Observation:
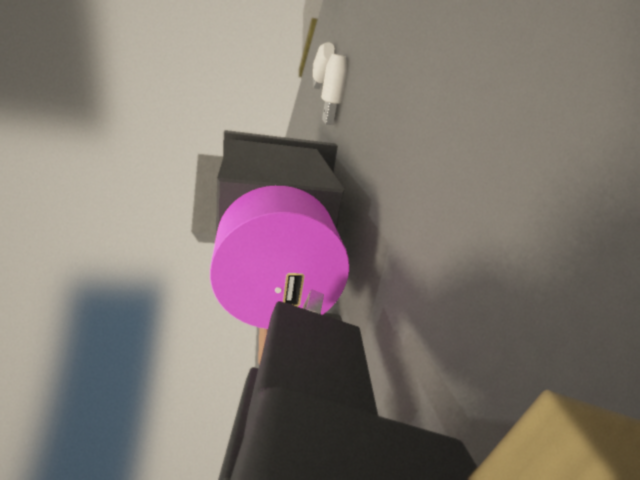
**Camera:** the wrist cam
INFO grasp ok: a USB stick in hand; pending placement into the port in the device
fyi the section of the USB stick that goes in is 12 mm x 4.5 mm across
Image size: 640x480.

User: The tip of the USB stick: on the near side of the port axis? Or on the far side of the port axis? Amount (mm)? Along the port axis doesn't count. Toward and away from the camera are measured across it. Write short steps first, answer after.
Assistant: Tip at (311, 304), port at (293, 290)
Gap along the axis ≈ 8.2 mm
Pushed straight in, it lands at (307, 289)
Its miss has a component of 2.7 px to the far side
Scale that way ≈ 2.36 px/mm
Offset = 2.7 / 2.36 = 1.1 mm
=> Far side, 1.1 mm
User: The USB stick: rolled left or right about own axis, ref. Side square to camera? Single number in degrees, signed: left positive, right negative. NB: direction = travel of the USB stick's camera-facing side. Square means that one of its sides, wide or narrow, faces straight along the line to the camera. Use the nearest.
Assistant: -11
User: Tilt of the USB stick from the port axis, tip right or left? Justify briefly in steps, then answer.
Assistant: Tip at (311, 304)
10 mm back along its center line: (306, 325)
If it were straight, that would be at (316, 325)
The difference has a component of 9.2 px left
At about 3.34 px/mm, that's 9.2 / 3.34 = 2.8 mm
Its rear end leans asin(2.8 / 10) = 16° that way, so its tip points right
=> Right
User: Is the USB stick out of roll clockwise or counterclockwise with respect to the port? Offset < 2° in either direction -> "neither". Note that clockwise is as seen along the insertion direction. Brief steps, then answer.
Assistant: Across its tip, its midline runs from (304, 302) to (317, 307)
Matched to the port, that would run from (304, 303) to (318, 305)
So it's rolled about 13° clockwise
=> Clockwise
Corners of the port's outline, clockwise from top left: (288, 274), (302, 275), (298, 304), (284, 304)
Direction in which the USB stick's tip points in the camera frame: [0.11, -0.46, 0.88]
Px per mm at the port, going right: 2.9
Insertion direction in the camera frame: [-0.17, -0.46, 0.87]
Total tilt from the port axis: 16°
